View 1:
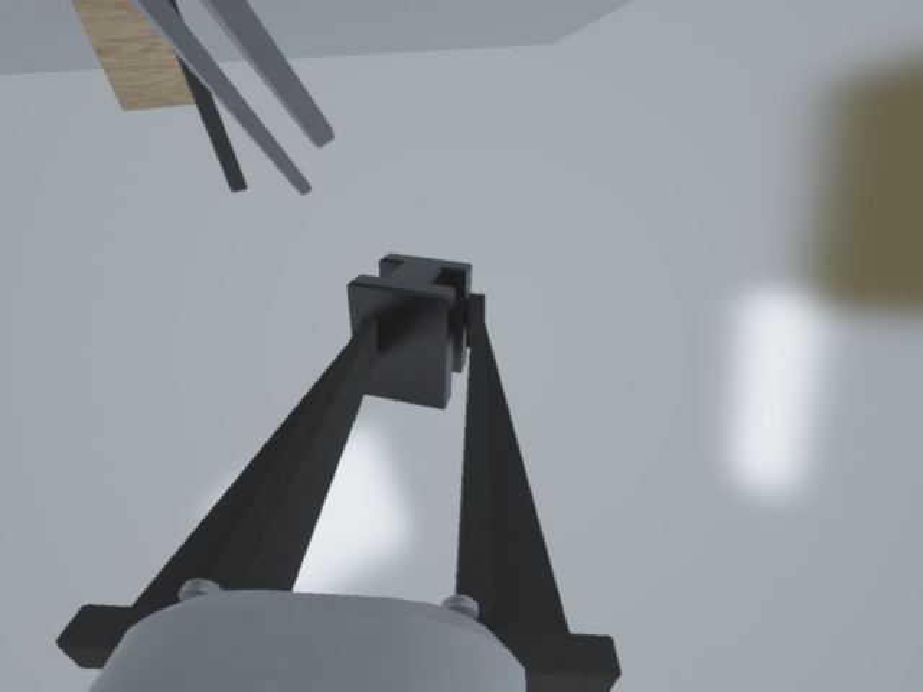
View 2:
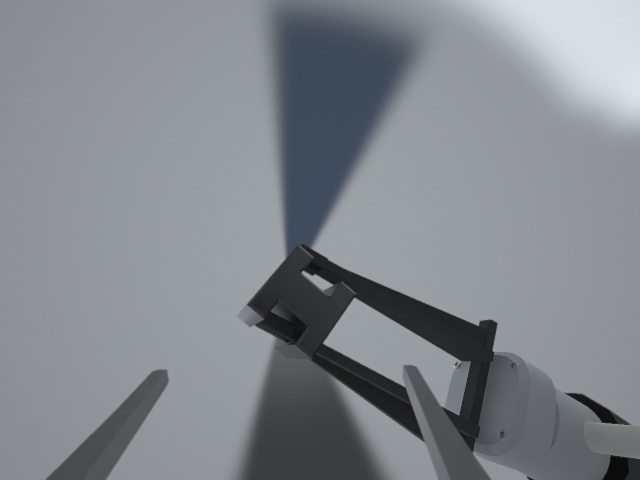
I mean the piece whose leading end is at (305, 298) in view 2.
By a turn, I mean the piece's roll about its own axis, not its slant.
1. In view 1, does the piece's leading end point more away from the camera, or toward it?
Toward
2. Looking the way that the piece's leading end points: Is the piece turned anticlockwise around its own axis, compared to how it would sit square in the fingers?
Yes
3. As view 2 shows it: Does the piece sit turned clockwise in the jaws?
Yes
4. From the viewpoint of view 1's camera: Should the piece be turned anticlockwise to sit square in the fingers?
Yes
